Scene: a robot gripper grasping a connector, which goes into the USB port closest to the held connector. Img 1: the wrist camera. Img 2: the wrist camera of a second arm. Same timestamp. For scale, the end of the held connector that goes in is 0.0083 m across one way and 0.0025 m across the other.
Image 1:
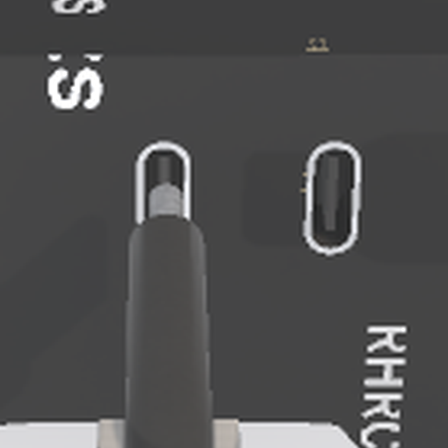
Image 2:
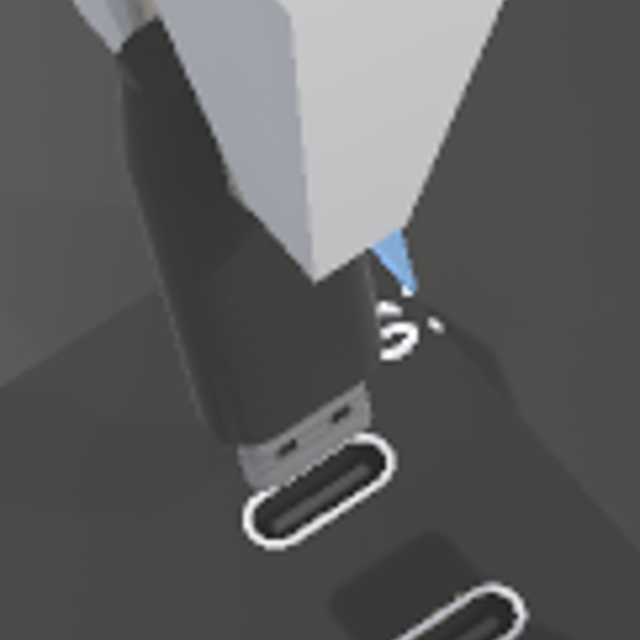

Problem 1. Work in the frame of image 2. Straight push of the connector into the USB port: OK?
Yes. It's lined up and straight, so push it straight in.
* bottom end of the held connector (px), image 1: (166, 230)
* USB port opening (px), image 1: (164, 199)
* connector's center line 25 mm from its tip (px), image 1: (168, 419)
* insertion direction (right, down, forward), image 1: [0.00, -0.55, 0.84]
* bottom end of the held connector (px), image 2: (309, 447)
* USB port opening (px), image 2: (319, 490)
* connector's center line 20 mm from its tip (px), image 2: (259, 247)
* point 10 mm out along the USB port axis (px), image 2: (295, 398)
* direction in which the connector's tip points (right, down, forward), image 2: [0.04, 0.44, 0.90]
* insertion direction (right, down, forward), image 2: [0.04, 0.44, 0.90]
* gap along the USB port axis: 5.0 mm
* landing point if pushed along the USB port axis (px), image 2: (320, 492)
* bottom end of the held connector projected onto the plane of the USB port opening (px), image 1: (166, 199)
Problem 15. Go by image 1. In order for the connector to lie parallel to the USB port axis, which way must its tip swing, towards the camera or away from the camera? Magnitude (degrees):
0 degrees
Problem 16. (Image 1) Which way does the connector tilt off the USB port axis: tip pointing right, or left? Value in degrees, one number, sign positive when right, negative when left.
0
